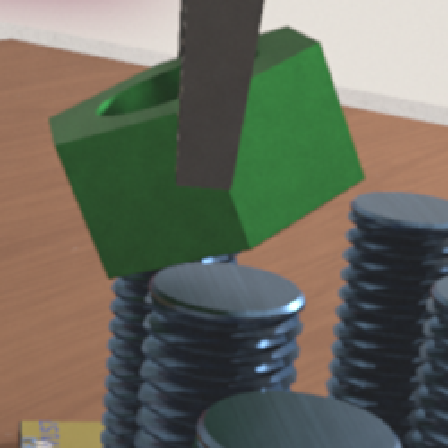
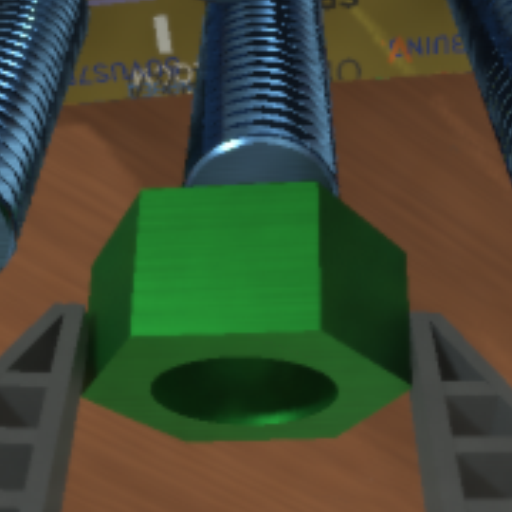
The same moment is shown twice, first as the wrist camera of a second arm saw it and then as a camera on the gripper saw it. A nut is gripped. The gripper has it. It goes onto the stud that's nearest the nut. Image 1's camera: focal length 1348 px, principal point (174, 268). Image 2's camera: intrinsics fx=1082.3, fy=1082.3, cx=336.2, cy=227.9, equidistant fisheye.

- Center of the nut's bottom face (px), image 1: (224, 211)
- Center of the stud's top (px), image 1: (227, 285)
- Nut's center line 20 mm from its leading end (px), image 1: (178, 84)
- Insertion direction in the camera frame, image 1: [-0.08, 0.95, 0.31]
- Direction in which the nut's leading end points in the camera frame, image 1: [0.34, 0.89, 0.30]
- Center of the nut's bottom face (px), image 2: (246, 256)
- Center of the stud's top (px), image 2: (260, 206)
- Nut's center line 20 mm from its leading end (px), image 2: (244, 390)
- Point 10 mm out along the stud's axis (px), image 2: (260, 246)
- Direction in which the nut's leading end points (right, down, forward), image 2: [-0.02, -0.87, 0.50]
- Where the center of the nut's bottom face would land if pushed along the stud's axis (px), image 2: (247, 213)
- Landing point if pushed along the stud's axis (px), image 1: (218, 280)

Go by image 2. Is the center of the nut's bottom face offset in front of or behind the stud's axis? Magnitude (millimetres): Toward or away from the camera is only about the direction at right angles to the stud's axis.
Behind, 1.3 mm

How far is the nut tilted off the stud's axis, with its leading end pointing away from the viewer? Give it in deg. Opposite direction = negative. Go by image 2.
-24.8

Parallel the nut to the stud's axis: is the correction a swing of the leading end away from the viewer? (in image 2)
Yes

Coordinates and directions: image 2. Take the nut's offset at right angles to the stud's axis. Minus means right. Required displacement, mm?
-1.9 mm
